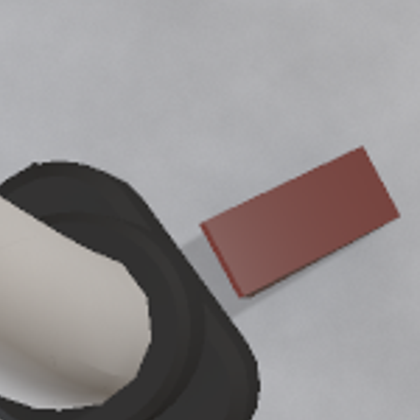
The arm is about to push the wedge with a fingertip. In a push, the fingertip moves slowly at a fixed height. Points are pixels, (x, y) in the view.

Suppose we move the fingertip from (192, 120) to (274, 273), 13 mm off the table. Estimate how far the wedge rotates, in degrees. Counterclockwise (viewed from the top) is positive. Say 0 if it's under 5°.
49
